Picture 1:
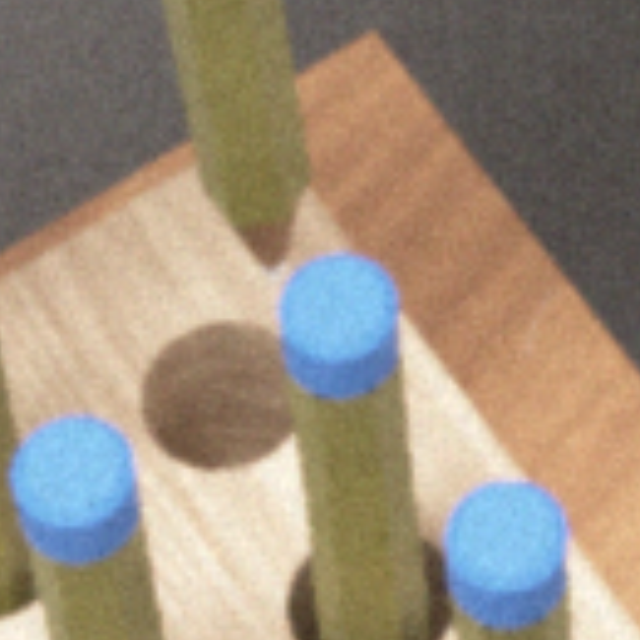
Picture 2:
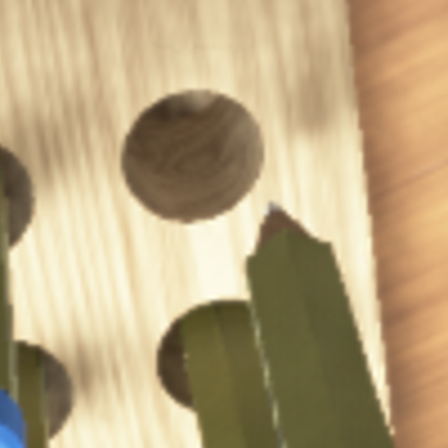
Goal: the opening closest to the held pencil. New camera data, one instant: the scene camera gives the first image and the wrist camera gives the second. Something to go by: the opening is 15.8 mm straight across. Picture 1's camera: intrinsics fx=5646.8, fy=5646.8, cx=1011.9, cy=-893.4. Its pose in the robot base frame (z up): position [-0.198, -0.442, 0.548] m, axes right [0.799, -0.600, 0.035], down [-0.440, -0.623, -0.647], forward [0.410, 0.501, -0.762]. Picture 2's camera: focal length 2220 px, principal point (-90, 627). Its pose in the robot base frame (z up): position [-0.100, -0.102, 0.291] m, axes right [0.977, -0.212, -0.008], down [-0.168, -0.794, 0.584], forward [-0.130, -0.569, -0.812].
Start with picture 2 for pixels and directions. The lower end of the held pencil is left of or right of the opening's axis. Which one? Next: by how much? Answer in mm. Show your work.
Leading end at (272, 205), opening at (192, 157)
Gap along the axis ≈ 15.2 mm
Pushed straight in, it lands at (255, 146)
Its miss has a component of 63.4 px right
Scale that way ≈ 9.26 px/mm
Offset = 63.4 / 9.26 = 6.8 mm
=> Right, 6.8 mm

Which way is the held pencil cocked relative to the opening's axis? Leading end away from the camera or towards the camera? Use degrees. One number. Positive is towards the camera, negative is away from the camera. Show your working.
If it were straight, the held pencil would be seen about 26° from end-on
It's seen about 24° from end-on
Its back end leans 26 - 24 = 2° towards the camera, so its leading end points away from the camera
=> -2

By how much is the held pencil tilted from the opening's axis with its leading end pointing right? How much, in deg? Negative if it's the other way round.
1
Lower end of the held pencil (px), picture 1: (276, 279)
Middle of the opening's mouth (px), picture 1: (223, 395)
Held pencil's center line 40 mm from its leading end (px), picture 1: (231, 45)
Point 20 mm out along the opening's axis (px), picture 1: (208, 292)
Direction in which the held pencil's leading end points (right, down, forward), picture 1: [0.00, 0.66, 0.75]
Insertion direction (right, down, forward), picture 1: [-0.04, 0.65, 0.76]
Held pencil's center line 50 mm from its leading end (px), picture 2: (333, 436)
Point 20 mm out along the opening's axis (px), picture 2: (211, 237)
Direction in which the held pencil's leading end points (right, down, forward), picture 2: [0.03, -0.55, 0.83]
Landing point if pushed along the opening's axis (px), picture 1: (286, 357)
